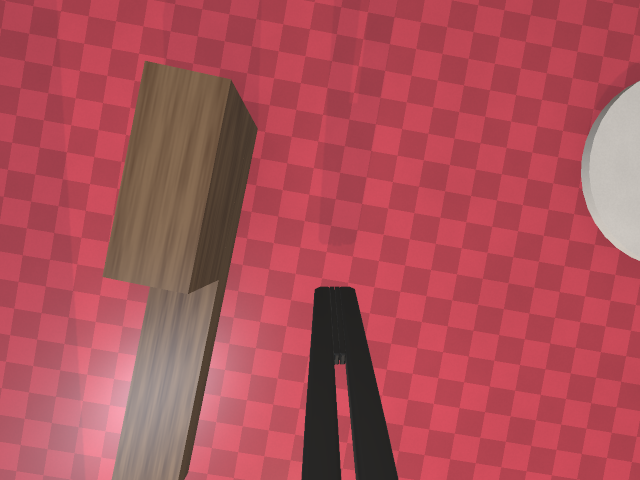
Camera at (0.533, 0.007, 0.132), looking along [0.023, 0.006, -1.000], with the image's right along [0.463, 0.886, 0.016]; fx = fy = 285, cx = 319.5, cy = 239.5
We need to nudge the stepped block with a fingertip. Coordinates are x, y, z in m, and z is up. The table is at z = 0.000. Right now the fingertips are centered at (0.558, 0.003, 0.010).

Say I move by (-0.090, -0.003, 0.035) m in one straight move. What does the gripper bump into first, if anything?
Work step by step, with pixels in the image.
Path of the gripper's tip: (334, 290) to (195, 51)
Height above the table: 0.010 m to 0.045 m
After 0.065 m, a finger hits the stepped block at (224, 142).
Answer: The stepped block
